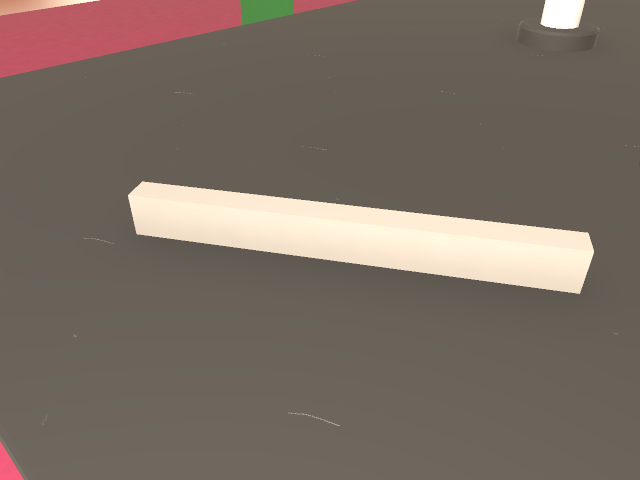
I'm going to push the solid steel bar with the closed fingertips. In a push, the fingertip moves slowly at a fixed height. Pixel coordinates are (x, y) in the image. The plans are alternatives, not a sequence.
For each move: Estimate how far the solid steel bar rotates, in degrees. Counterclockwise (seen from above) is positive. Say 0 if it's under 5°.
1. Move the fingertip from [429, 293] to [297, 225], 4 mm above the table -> 0
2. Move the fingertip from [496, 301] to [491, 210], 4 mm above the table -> 29
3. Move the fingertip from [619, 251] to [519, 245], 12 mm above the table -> 0
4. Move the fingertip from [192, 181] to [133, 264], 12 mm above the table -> 25
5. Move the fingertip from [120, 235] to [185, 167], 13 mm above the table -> -24
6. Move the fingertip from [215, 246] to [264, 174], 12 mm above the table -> -31
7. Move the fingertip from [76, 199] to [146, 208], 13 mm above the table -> 0
